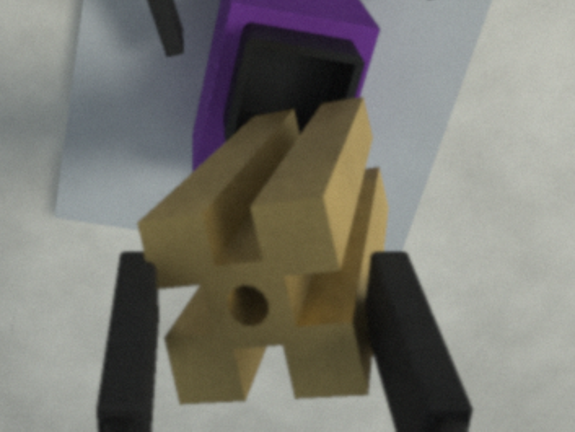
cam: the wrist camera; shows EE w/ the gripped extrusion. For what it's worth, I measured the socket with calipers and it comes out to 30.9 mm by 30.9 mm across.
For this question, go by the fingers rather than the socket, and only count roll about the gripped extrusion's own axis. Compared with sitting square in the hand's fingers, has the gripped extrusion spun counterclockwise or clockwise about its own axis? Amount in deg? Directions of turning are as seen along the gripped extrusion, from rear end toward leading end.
counterclockwise, 14°
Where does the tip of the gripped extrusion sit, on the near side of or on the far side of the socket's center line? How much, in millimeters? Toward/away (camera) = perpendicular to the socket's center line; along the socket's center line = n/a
far side, 5.2 mm
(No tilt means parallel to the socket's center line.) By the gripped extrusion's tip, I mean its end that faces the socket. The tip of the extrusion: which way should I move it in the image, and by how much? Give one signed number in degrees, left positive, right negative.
12°
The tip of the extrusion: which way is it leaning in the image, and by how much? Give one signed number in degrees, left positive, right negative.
-12°
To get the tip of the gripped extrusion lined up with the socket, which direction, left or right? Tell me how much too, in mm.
left, 2.4 mm
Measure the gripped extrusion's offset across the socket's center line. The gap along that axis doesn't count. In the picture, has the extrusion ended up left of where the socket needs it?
No
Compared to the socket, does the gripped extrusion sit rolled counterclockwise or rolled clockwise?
counterclockwise
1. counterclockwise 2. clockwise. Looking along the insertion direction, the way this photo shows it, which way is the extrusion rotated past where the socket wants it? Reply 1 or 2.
1
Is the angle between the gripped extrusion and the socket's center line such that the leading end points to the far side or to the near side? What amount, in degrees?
far side, 20°
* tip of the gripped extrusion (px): [320, 160]
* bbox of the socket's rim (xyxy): [232, 46, 356, 153]
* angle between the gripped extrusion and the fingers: 24°
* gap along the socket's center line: 26.9 mm
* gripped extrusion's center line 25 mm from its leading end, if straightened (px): [337, 216]
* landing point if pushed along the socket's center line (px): [305, 114]
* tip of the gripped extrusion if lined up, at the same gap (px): [306, 147]
